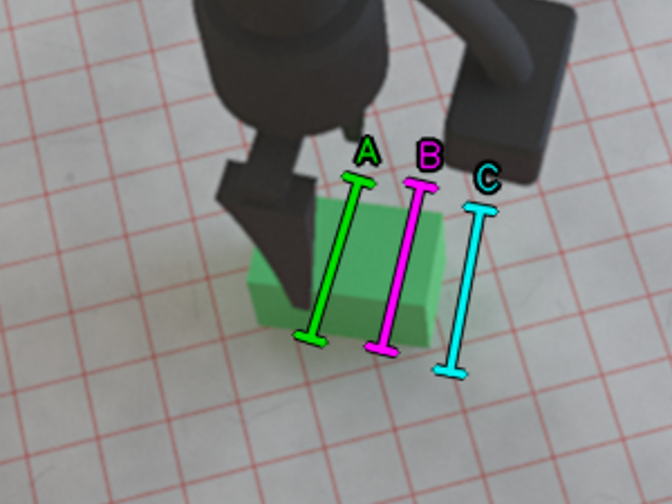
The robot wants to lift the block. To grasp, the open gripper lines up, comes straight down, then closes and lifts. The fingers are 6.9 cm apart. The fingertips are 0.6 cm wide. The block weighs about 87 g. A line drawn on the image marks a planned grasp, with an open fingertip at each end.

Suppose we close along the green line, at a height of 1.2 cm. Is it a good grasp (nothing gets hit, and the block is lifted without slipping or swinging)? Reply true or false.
true
